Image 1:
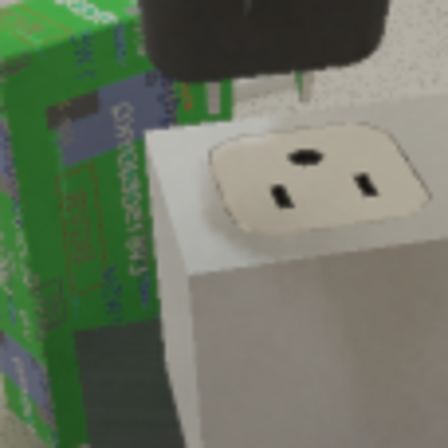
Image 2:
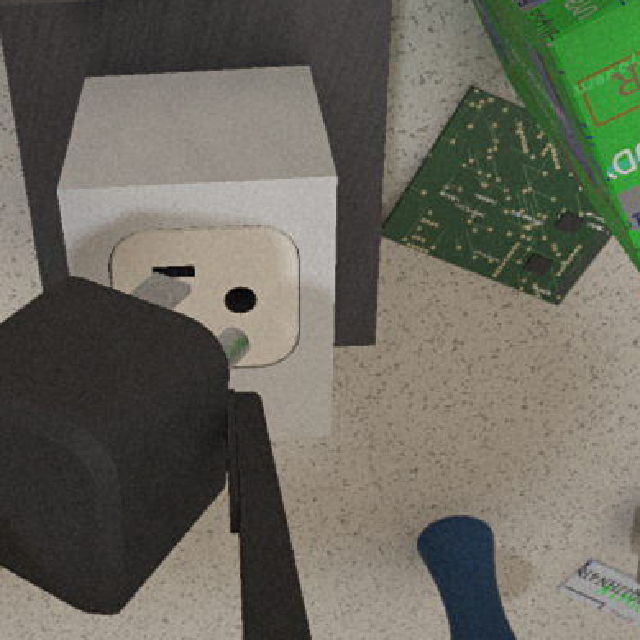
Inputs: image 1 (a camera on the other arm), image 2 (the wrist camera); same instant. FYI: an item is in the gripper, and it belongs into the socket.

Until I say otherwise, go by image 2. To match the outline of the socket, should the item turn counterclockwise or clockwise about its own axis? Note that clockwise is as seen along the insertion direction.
counterclockwise

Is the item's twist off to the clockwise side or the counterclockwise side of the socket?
clockwise

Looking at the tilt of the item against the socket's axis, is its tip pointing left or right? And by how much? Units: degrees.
32° right

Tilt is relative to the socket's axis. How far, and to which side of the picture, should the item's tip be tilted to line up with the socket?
32° to the left

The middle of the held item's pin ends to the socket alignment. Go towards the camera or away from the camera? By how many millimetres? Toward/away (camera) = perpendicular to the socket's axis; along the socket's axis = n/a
9.0 mm away

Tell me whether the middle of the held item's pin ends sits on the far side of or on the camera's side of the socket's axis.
camera's side

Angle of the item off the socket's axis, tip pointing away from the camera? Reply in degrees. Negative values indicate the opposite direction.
1
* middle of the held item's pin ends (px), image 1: [250, 60]
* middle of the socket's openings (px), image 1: [315, 174]
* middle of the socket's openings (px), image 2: [206, 301]
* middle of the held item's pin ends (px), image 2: [203, 327]
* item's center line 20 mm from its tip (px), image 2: [125, 400]
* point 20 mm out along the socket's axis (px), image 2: [206, 376]
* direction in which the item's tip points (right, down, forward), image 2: [0.55, -0.44, 0.71]
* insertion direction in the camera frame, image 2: [0.02, -0.53, 0.85]
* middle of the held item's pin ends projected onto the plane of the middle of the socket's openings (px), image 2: [203, 257]
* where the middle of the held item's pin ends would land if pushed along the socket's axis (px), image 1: [256, 182]

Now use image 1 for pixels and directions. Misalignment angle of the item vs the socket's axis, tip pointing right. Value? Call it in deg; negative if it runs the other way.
-4

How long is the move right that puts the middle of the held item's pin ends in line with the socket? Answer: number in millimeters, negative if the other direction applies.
8.8

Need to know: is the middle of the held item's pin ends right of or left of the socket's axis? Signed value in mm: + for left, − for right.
8.8
